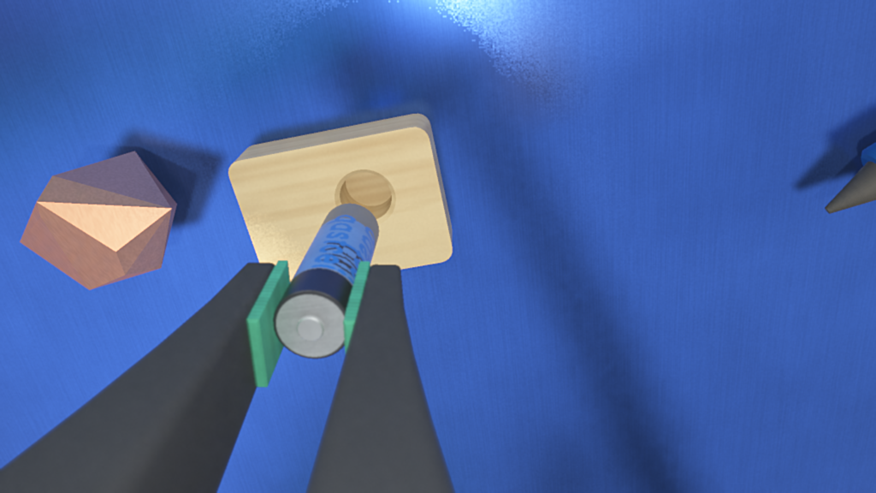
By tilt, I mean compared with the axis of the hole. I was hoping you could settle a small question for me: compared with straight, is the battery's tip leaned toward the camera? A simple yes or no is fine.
No
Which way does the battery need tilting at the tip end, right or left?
Left
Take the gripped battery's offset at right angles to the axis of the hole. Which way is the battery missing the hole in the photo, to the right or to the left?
It's missing it to the left.
